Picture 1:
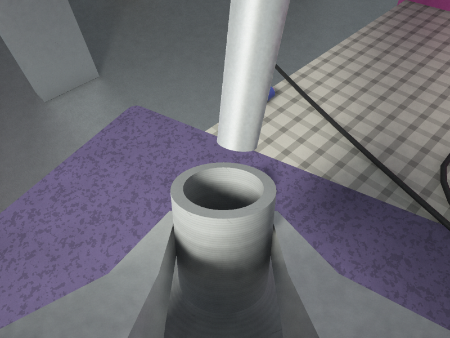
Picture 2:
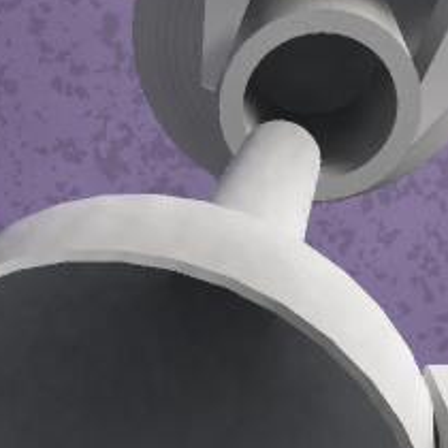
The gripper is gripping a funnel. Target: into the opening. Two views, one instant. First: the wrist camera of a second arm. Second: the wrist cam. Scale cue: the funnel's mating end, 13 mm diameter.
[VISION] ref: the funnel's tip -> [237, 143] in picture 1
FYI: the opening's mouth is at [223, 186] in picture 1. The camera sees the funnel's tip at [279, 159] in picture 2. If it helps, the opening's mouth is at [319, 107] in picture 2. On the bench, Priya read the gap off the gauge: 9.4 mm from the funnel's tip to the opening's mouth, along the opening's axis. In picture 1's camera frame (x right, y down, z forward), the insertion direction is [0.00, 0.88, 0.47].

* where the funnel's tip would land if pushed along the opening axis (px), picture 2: [279, 136]
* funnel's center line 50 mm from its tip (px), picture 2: [205, 338]
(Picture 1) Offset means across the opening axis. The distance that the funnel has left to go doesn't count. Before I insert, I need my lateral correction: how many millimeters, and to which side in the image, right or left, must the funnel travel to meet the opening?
3.3 mm, left
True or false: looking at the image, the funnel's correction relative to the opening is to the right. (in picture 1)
False
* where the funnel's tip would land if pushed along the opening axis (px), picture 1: [236, 175]
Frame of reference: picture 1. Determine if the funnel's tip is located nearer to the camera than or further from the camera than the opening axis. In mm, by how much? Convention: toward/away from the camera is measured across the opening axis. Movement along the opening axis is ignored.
further, 5.6 mm
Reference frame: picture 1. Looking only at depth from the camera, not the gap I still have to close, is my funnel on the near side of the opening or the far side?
It's on the far side.
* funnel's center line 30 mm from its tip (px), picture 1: [257, 14]
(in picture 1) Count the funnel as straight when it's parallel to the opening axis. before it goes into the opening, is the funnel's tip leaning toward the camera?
yes
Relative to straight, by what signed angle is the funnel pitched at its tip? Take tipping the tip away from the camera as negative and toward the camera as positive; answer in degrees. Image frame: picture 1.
+3°
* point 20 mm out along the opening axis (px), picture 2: [325, 157]
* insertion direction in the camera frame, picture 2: [0.13, -0.39, 0.91]
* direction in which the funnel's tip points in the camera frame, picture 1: [-0.13, 0.90, 0.43]
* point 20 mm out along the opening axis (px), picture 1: [223, 110]
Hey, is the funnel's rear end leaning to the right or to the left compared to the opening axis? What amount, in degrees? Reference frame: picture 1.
right, 7°
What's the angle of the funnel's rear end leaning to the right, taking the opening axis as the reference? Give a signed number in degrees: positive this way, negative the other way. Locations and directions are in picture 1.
7
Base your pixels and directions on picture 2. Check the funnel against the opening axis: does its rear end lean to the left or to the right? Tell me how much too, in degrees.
left, 8°
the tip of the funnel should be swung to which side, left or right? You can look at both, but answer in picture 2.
left
